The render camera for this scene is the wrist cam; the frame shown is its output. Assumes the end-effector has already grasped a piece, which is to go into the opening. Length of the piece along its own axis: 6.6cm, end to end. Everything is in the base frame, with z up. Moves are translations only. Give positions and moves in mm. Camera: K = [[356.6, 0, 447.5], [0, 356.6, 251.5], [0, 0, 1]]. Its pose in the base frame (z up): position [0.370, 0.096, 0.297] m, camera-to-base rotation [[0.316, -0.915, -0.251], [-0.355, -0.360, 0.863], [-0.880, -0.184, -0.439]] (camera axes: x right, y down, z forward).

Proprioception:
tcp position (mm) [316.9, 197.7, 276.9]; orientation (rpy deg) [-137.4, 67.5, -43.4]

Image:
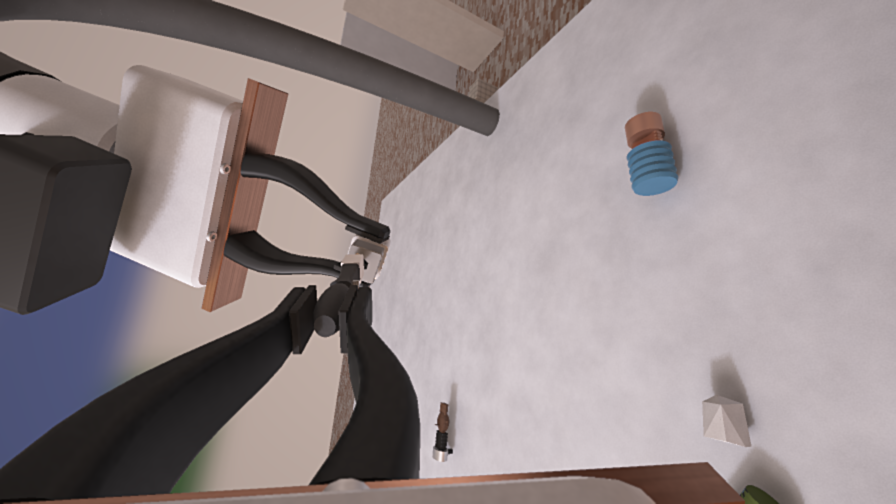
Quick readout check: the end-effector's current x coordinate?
316.9 mm
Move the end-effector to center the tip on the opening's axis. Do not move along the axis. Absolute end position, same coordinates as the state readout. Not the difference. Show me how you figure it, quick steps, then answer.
Now at [316.9, 197.7, 276.9]
Move by [-2.5, -0.8, -2.3]
x: 316.9 - 2.5 = 314.4
y: 197.7 - 0.8 = 196.9
z: 276.9 - 2.3 = 274.6
So: [314.4, 196.9, 274.6]
